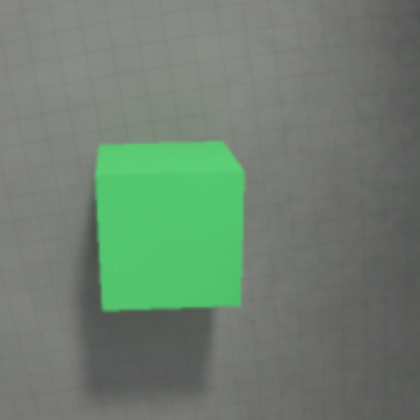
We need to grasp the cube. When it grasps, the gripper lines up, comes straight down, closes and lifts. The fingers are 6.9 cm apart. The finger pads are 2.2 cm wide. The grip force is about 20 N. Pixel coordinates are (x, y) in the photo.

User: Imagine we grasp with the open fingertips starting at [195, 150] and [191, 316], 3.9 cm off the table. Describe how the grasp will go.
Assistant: It's held firmly, and lifts cleanly.
